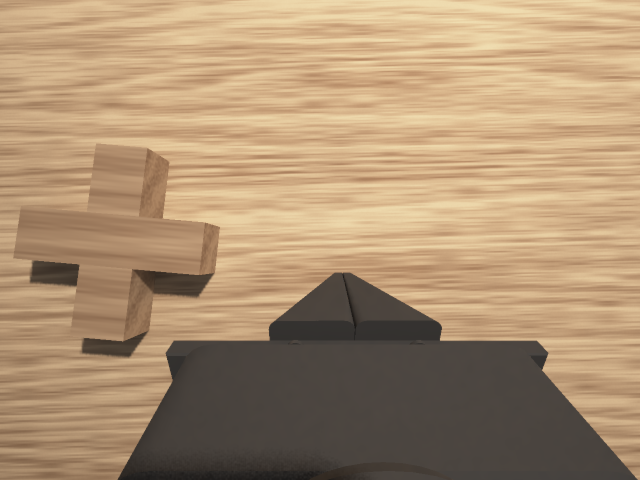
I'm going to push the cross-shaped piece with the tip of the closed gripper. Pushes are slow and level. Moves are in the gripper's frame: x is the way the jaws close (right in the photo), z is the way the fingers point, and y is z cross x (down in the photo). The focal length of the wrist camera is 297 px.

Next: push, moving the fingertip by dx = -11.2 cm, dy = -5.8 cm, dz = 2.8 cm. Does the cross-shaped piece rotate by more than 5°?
Yes.
